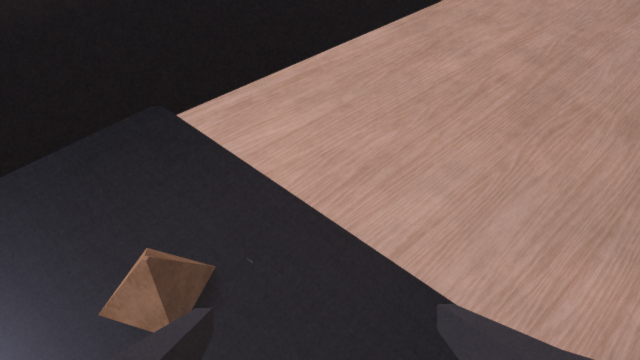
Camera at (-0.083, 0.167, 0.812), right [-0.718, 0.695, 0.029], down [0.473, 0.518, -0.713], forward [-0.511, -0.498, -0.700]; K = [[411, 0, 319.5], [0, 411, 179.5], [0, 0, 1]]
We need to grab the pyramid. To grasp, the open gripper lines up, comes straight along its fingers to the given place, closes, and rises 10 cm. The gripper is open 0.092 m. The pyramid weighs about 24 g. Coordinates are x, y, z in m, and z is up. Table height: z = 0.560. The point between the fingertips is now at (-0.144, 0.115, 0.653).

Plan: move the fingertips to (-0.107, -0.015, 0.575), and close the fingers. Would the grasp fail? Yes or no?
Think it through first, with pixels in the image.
Open fingertips: (70, 277) and (213, 275)
Their height above the table: 0.015 m
Way in: clear.
The fingers overlap it by 0.017 m from their tips.
They meet a corner or a slope.
That's too steep for friction to hold.
Answer: Yes

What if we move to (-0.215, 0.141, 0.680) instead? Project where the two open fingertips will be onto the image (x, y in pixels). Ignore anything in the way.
(383, 224) and (598, 223)

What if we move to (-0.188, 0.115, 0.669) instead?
(293, 238) and (501, 236)
